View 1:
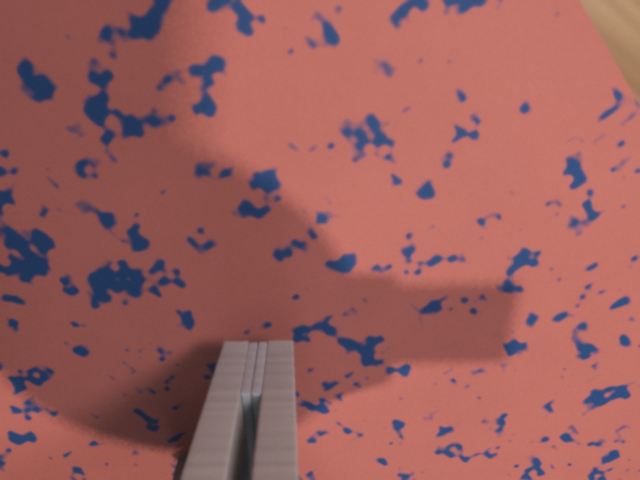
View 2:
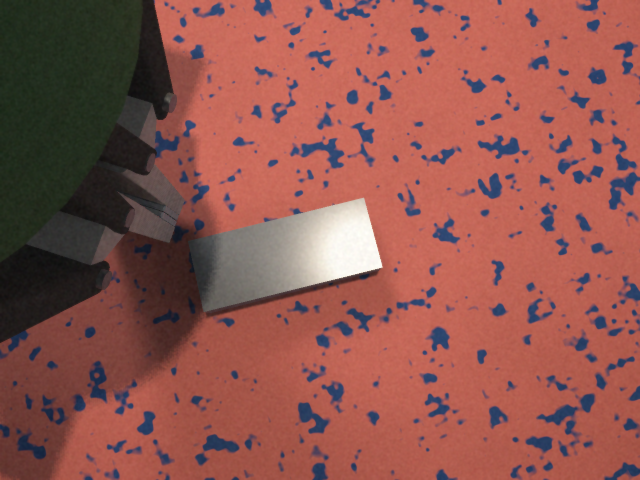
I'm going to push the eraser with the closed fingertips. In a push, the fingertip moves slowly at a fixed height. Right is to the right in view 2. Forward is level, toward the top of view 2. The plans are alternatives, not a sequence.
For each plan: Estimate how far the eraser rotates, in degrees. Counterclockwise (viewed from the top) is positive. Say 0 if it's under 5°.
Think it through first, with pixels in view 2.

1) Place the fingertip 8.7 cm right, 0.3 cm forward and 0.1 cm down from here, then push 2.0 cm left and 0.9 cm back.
Center of mass: (286, 256)
Path: (420, 201) to (354, 229)
The line of the push goes through the center of mass.
That leaves almost no lever to turn it.
Answer: 0

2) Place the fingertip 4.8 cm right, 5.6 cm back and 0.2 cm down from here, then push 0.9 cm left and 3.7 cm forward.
Center of mass: (286, 256)
Path: (294, 392) to (265, 269)
Looking along the push, its line passes 0.7 cm left of the center of mass.
Pushing on the left turns it clockwise.
Answer: -32

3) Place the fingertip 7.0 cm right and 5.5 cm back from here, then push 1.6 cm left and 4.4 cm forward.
Center of mass: (286, 256)
Path: (366, 391) to (314, 246)
Looking along the push, its line passes 0.9 cm right of the center of mass.
Pushing on the right turns it counterclockwise.
Answer: 37

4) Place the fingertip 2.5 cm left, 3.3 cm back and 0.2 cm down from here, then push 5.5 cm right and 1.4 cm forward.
Center of mass: (286, 256)
Path: (58, 315) to (237, 268)
The line of the push goes through the center of mass.
That leaves almost no lever to turn it.
Answer: 0

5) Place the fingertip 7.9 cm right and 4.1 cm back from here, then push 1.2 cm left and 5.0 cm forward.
Center of mass: (286, 256)
Path: (396, 343) to (353, 181)
Looking along the push, its line passes 2.6 cm right of the center of mass.
Pushing on the right turns it counterclockwise.
Answer: 55
